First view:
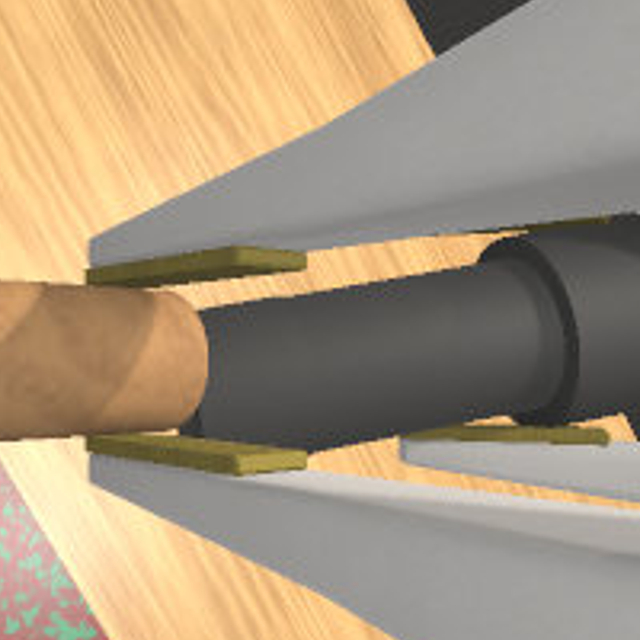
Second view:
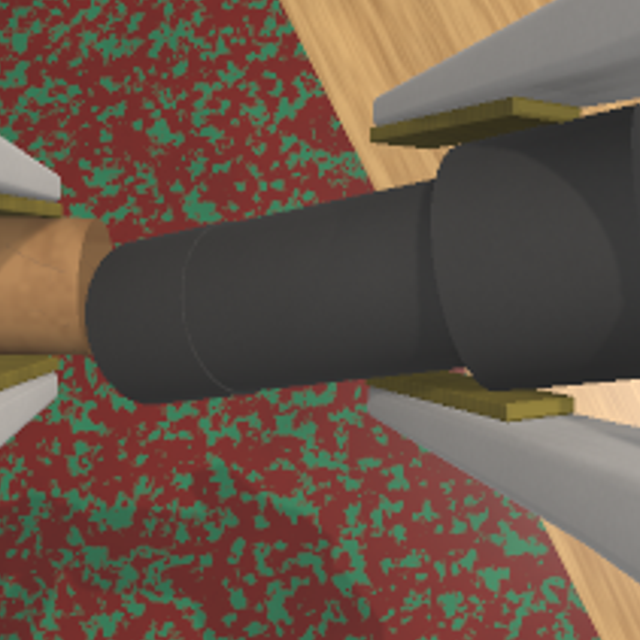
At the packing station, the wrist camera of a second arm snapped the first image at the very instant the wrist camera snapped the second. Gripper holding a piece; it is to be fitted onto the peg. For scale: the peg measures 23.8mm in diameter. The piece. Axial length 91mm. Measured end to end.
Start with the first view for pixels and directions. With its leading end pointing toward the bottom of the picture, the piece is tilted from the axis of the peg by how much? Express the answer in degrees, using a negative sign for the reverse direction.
9
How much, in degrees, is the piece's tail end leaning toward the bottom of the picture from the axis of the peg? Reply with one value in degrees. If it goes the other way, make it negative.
-9
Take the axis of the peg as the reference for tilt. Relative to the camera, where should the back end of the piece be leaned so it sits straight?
Away from the camera
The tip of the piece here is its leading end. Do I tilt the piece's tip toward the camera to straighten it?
Yes.
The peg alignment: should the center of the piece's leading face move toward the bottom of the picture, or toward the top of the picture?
Up
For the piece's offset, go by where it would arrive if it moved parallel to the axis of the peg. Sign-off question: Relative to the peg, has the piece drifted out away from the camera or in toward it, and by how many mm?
Out away from the camera, 4.1 mm
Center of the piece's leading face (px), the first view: (181, 396)
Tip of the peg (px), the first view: (160, 360)
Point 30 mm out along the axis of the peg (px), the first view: (282, 360)
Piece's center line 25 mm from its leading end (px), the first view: (315, 371)
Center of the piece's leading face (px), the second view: (148, 322)
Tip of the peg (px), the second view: (97, 286)
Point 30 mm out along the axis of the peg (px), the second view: (272, 289)
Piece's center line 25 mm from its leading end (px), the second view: (263, 303)
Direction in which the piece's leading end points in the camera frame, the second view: [-0.90, 0.15, 0.41]
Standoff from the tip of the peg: 8.0 mm
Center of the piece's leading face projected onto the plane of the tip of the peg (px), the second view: (102, 321)
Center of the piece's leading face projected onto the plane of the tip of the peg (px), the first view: (145, 397)
